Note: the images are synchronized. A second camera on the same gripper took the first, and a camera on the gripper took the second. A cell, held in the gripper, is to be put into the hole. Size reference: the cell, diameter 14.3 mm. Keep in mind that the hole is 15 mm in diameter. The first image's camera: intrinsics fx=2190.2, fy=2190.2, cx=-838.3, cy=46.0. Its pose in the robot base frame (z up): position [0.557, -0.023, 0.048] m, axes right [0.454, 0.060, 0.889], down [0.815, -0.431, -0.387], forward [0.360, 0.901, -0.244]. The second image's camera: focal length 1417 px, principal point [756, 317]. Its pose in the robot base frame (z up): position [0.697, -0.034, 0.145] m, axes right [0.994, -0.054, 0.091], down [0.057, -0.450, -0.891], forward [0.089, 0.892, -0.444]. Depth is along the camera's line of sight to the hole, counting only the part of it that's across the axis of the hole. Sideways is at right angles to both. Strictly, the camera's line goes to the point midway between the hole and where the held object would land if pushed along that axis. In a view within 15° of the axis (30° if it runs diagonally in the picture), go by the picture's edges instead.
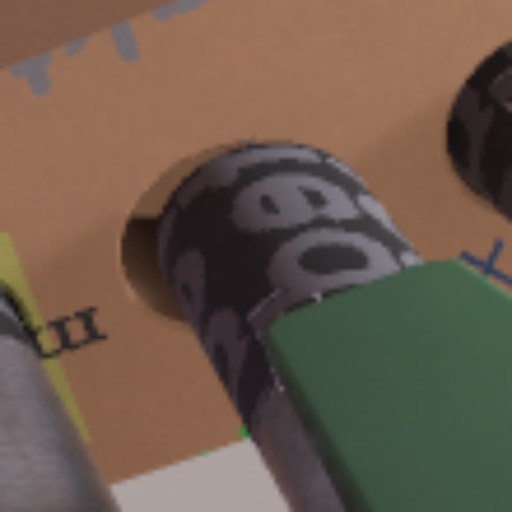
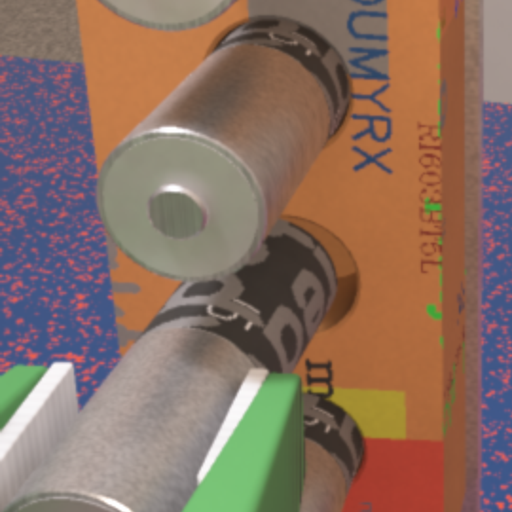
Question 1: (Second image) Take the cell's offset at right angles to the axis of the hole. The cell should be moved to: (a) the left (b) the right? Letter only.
b
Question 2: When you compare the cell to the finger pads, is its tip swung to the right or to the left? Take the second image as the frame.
right
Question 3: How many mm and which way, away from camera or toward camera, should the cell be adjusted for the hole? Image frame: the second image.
0.9 mm away from the camera.
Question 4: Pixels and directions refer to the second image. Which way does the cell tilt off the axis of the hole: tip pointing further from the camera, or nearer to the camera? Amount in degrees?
nearer, 5°
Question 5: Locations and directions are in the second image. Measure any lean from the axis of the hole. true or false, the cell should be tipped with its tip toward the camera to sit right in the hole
false
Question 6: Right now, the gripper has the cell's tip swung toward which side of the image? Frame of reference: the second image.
Right
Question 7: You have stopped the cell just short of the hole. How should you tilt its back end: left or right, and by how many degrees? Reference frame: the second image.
Right, 2°
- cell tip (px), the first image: [262, 231]
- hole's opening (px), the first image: [232, 240]
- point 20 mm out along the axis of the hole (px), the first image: [353, 403]
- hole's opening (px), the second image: [289, 279]
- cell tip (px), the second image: [274, 272]
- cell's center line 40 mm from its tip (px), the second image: [129, 487]
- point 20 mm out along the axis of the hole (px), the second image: [242, 363]
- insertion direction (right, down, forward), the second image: [-0.05, -0.45, 0.89]
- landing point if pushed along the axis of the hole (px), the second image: [278, 265]
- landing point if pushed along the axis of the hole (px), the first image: [252, 218]
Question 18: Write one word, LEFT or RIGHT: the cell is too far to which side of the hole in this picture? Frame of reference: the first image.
RIGHT
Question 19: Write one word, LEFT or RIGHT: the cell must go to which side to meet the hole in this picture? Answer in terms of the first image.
LEFT
